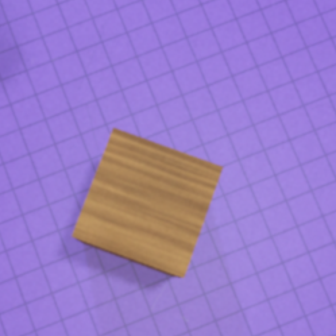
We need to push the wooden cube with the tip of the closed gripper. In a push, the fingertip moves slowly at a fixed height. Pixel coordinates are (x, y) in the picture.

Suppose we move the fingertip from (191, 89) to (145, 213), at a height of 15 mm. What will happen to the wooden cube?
It slides along with almost no turn.

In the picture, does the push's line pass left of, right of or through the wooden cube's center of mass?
Through it

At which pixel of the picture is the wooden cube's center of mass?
(146, 209)

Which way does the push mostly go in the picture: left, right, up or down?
down
